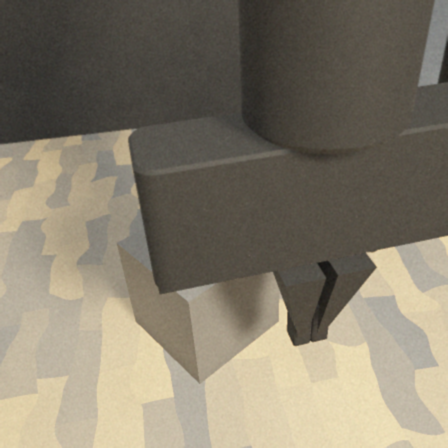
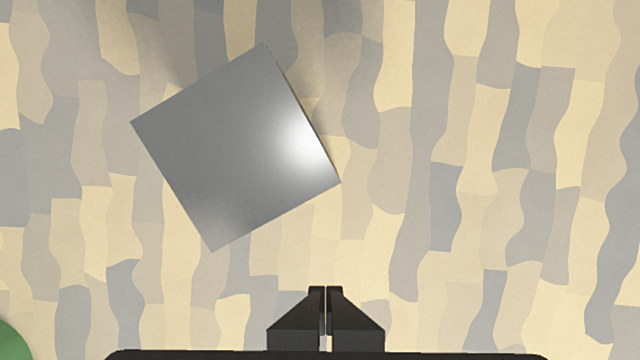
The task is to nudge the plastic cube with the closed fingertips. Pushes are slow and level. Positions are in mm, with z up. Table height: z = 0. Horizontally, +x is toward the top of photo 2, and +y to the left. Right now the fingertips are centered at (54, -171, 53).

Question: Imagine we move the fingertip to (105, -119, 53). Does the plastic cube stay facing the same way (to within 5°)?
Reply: No.
